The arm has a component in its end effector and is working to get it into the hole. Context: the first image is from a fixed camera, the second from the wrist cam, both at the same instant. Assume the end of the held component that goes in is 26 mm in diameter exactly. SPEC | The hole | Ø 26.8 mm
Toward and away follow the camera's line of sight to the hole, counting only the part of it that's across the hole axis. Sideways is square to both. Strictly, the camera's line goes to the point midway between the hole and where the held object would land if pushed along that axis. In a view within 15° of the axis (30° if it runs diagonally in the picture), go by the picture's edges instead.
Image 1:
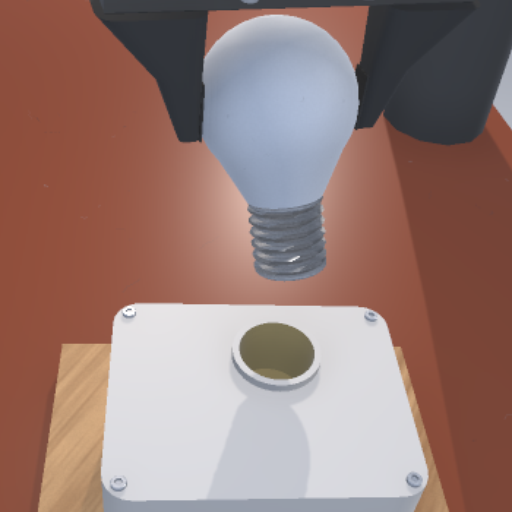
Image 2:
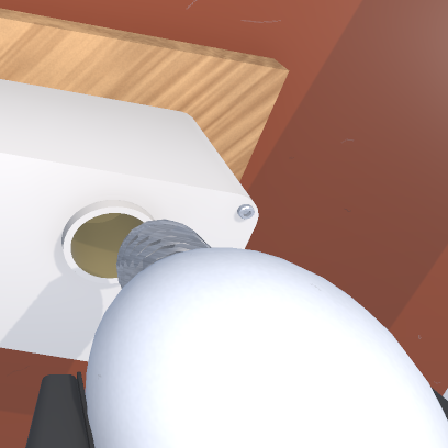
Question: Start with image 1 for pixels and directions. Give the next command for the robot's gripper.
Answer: Tilt the component's back end 14° to the right and 17° toward the viewer, pivoting on its leading end. Shift the component 17.7 mm toward the viewer. Then guide it straight in.
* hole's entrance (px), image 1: x=277, y=350
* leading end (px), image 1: x=290, y=266
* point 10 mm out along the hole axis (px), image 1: x=280, y=330
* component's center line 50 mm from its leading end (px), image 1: x=278, y=124
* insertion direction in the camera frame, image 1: [-0.09, 0.73, 0.68]
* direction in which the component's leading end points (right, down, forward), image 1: [0.10, 0.91, 0.40]
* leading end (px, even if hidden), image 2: x=164, y=265
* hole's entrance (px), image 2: x=112, y=246
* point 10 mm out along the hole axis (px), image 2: x=119, y=270
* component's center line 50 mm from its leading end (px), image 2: x=232, y=390
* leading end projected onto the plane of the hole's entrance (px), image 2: x=139, y=205
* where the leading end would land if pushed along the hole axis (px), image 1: x=282, y=314
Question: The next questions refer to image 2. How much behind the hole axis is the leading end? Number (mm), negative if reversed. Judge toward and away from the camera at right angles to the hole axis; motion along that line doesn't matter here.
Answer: -12.8
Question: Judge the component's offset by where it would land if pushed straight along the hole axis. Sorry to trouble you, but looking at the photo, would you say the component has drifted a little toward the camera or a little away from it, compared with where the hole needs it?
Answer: toward
